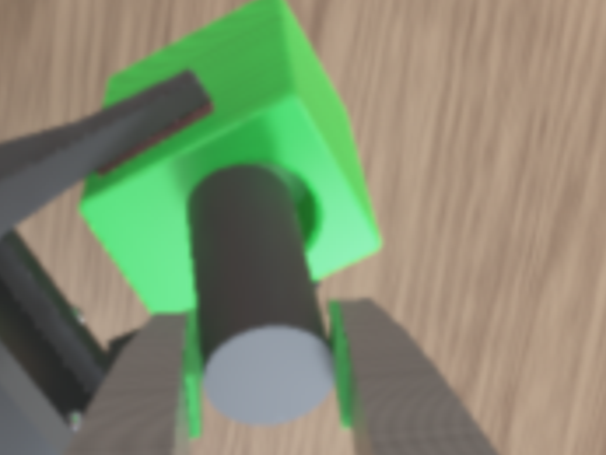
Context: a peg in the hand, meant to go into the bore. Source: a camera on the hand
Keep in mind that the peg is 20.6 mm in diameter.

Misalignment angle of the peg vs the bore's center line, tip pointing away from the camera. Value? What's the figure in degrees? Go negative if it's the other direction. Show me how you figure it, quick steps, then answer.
If it were straight, the peg would be seen about 28° from end-on
It's seen about 34° from end-on
Its tail end leans 34 - 28 = 6° farther from the camera, so its tip points closer to the camera
=> -6

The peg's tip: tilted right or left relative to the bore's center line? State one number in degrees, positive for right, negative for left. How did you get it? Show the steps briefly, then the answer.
Tip at (239, 210)
30 mm back along its center line: (257, 309)
If it were straight, that would be at (243, 296)
The difference has a component of 13.7 px right
At about 6.06 px/mm, that's 13.7 / 6.06 = 2.3 mm
Its tail end leans asin(2.3 / 30) = 4° that way, so its tip points left
=> -4

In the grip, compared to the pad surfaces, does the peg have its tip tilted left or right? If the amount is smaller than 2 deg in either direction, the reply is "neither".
Left

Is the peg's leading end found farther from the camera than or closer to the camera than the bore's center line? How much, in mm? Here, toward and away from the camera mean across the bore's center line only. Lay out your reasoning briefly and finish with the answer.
Tip at (239, 210), bore at (257, 218)
Gap along the axis ≈ 1.9 mm
Pushed straight in, it lands at (239, 205)
Its miss has a component of 14.1 px closer to the camera
Scale that way ≈ 4.61 px/mm
Offset = 14.1 / 4.61 = 3.1 mm
=> Closer, 3.1 mm

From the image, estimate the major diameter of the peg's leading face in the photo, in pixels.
109 px

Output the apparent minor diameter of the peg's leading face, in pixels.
90 px

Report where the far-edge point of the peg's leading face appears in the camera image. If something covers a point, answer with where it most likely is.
(241, 254)

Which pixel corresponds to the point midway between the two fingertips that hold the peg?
(264, 333)

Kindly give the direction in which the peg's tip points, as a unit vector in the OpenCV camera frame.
[-0.10, -0.49, 0.86]

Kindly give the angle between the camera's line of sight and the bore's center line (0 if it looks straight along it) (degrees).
29 deg

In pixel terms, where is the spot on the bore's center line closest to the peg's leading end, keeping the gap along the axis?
(257, 223)

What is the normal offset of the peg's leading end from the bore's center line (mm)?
4.5 mm
